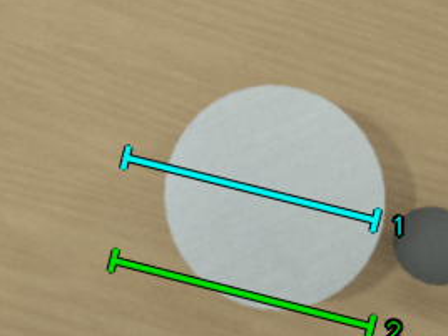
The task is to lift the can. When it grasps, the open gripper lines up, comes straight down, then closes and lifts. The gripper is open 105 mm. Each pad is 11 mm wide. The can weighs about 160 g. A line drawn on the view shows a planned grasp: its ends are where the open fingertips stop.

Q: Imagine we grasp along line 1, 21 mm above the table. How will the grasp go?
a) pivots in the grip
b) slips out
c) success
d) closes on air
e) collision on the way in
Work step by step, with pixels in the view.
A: Open fingertips: (125, 157) and (375, 220)
Way in: clear.
The fingers overlap it by 14 mm from their tips.
Width at the pads: 84 mm
Once gripped, the pads press on it head-on.
Weight: about 160 g
Center of mass: (267, 193), 2 mm horizontally from the middle of where it's gripped
The pads can hold that.
Answer: c
